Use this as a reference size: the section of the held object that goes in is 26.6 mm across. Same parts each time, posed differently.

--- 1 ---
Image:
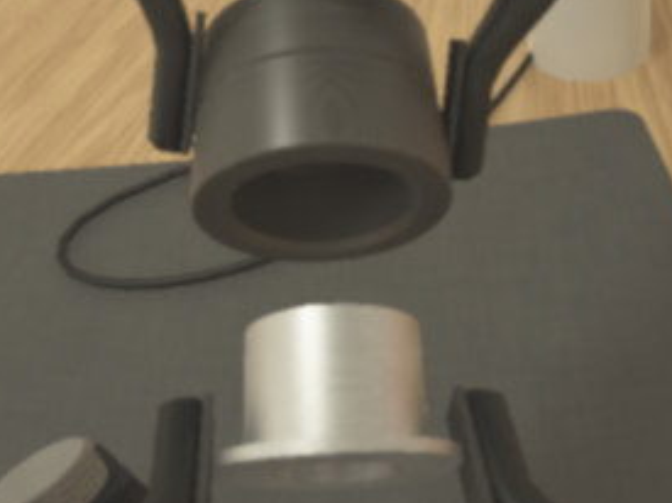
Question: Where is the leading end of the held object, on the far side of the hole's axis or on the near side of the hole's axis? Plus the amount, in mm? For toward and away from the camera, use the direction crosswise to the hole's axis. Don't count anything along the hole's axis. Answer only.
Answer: Near side, 5.8 mm

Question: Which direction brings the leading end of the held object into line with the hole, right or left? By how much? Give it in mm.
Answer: Left, 0.7 mm

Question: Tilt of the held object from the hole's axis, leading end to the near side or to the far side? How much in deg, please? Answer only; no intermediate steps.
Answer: Far side, 1°

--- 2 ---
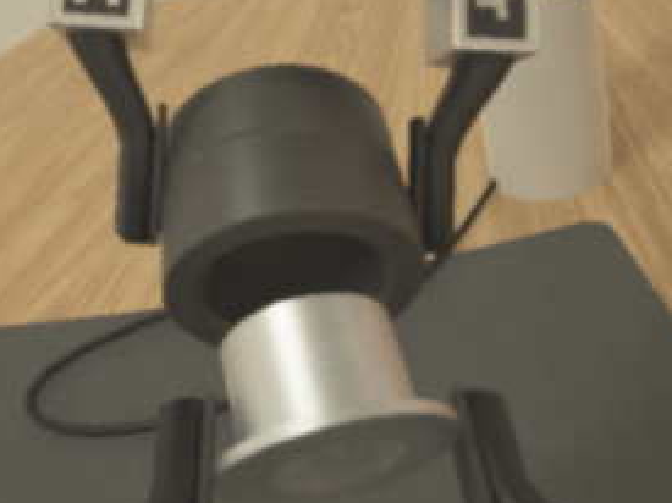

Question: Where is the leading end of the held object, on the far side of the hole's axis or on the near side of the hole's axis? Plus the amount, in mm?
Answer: Near side, 6.3 mm

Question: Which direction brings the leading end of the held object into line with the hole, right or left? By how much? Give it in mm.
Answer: Left, 0.6 mm

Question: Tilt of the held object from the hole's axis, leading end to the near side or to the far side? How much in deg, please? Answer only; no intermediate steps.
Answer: Near side, 2°

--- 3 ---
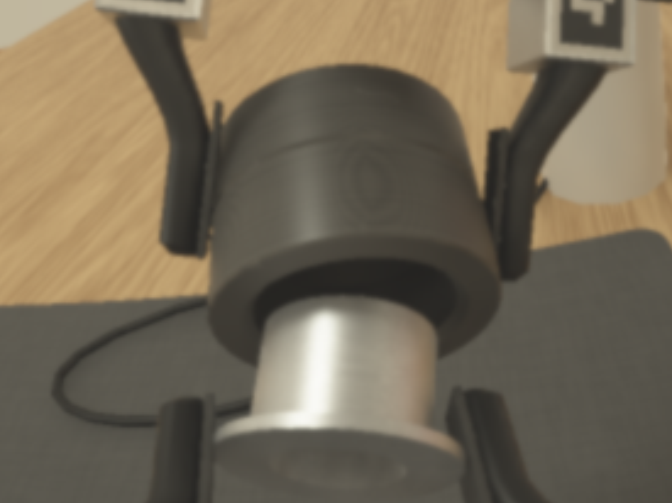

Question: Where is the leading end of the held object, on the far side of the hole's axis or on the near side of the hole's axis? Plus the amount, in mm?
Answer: Far side, 1.8 mm

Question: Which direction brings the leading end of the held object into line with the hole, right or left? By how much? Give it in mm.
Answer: Right, 1.2 mm

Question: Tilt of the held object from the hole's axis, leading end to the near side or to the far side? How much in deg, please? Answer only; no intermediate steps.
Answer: Near side, 1°
